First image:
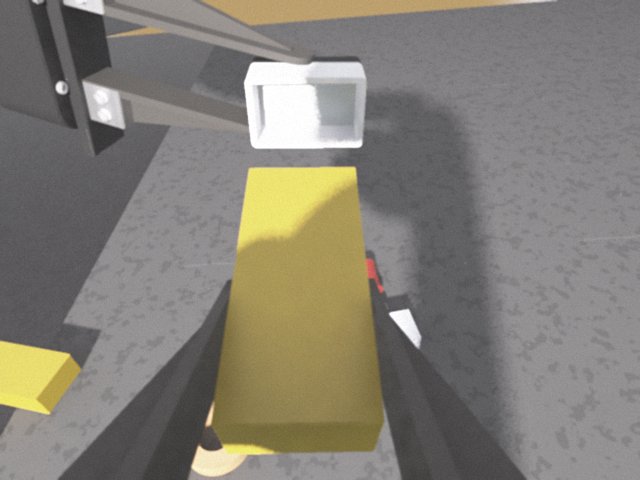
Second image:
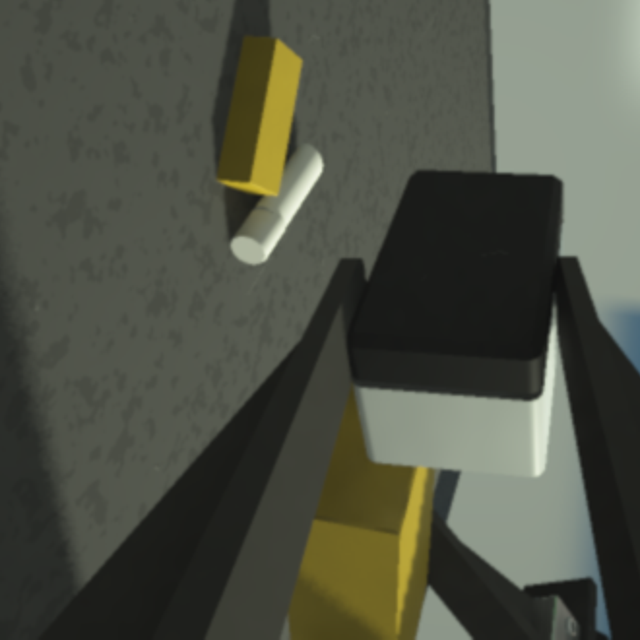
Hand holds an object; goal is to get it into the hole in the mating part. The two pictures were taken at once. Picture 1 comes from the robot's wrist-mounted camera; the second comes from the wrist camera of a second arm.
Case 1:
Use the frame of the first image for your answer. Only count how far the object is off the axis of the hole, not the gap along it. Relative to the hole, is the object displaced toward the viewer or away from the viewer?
Away from the viewer
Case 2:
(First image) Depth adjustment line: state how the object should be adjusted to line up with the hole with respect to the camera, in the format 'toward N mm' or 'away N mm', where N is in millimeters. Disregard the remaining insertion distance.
toward 19.9 mm
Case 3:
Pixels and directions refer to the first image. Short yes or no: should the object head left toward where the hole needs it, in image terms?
No
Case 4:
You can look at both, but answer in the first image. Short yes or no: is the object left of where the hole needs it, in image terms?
Yes
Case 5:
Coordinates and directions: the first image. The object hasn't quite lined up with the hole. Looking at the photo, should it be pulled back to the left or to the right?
It should be pulled back to the right.
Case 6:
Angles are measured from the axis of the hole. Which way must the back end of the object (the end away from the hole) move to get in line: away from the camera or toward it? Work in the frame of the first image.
Toward it
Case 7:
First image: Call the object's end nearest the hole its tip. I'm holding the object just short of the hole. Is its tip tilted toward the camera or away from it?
Toward the camera.
